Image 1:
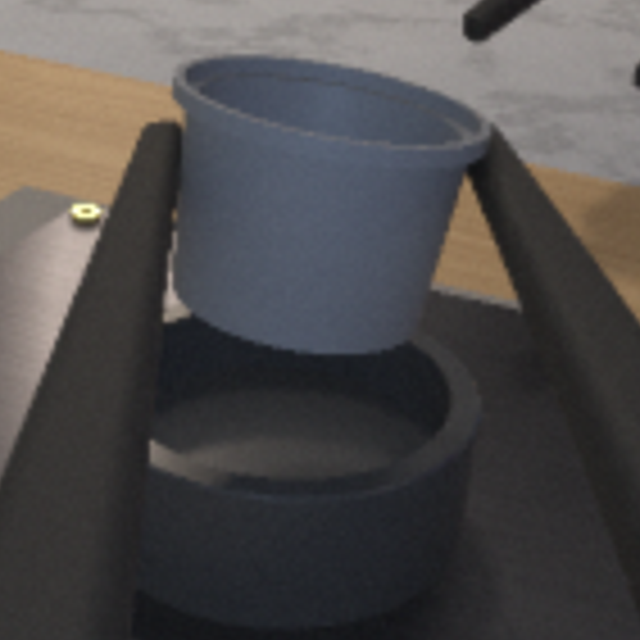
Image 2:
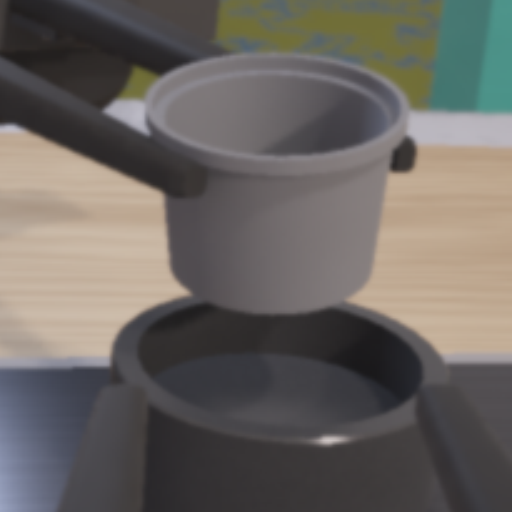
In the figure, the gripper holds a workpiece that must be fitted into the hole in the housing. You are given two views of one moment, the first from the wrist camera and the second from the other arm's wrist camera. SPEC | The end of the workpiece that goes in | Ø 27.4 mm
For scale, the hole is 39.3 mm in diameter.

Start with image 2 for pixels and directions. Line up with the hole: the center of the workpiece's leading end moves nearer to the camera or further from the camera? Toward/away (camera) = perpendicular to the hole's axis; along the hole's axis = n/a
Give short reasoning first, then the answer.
Image 2: bottom at [270, 261], hole at [280, 356]
Image 1: bottom at [295, 297], hole at [282, 382]
Let g be the gap along the axis, d the offset away from image 2's camera, and s the offset to the right in image 2
s ≈ -2.5 mm
In image 2 it looks 12.5 mm out along the axis: 0.9 g + 0.44 d = 12.5
In image 1 it looks 9.4 mm out along the axis: 0.86 g - 0.41 d + 0.29 s = 9.4
Solving: g = 12.8 mm, d = 2.2 mm
=> nearer
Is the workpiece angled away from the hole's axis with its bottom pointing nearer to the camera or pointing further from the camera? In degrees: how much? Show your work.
Bottom at [270, 261]
20 mm back along its center line: [275, 123]
If it were straight, that would be at [283, 117]
The difference has a component of 5.4 px nearer to the camera
At about 2.35 px/mm, that's 5.4 / 2.35 = 2.3 mm
Its back end leans asin(2.3 / 20) = 7° that way, so its bottom points further from the camera
=> further, 7°
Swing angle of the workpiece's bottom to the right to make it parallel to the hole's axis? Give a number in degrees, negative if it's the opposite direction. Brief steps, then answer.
Bottom at [270, 261]
20 mm back along its center line: [275, 123]
If it were straight, that would be at [283, 117]
The difference has a component of 7.4 px to the left
At about 7.82 px/mm, that's 7.4 / 7.82 = 0.9 mm
Its back end leans asin(0.9 / 20) = 3° that way, so its bottom points to the right
=> -3
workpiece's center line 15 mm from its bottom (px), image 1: [320, 167]
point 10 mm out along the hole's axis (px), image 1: [288, 306]
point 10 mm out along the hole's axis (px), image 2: [286, 289]
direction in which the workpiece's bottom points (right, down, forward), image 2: [0.00, 0.84, 0.54]
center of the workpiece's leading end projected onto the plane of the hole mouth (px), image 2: [262, 347]
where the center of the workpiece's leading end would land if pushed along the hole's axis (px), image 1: [288, 397]
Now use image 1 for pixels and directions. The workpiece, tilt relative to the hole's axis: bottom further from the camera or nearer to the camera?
nearer
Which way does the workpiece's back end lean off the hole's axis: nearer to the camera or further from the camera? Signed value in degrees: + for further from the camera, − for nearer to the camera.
4
